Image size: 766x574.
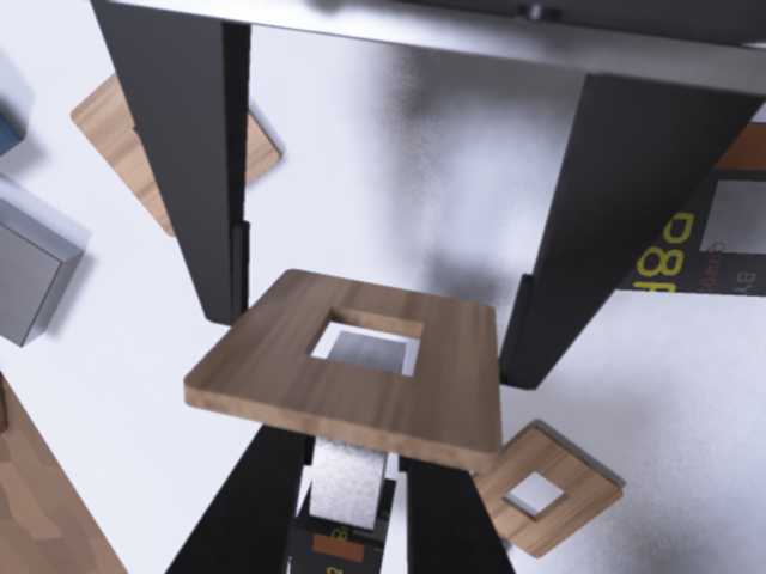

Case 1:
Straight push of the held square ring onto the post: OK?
Not yet. Shift the held square ring 15.5 mm away from the camera. Then push it straight on.

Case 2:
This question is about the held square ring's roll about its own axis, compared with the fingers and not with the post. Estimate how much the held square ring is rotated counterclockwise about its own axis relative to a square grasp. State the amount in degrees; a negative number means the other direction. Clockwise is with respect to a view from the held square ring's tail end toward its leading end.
0

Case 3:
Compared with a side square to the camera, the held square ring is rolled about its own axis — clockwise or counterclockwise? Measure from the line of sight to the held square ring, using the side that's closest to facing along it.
clockwise
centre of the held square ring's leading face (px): (365, 355)
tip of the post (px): (366, 353)
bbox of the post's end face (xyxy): [322, 329, 406, 380]
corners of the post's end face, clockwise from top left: (341, 329), (406, 342), (396, 380), (322, 365)
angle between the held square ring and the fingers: 1 degree
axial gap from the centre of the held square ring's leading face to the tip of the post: 9.3 mm
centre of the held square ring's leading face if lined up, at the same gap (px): (370, 319)
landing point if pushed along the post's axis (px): (361, 391)
